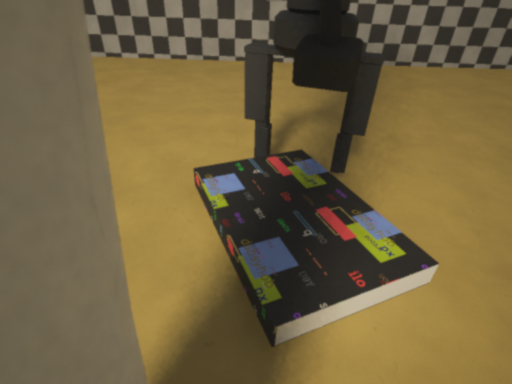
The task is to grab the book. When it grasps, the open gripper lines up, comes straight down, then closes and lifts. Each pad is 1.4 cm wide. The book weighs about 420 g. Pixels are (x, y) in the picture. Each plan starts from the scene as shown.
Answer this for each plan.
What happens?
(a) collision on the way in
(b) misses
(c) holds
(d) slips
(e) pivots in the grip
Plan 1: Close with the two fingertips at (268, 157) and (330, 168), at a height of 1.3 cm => d
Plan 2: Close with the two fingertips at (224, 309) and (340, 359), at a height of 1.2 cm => d
